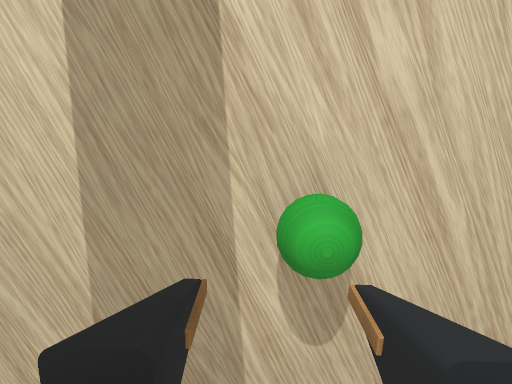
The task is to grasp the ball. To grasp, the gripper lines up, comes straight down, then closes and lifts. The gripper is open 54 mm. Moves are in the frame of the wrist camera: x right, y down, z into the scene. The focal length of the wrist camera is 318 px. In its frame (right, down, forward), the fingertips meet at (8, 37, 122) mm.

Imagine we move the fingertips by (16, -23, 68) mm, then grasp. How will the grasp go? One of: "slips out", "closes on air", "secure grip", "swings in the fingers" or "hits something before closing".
hits something before closing

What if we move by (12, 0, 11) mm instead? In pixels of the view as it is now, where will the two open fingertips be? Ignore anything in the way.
(239, 277) and (368, 282)

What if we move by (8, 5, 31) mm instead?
(234, 277) and (347, 281)
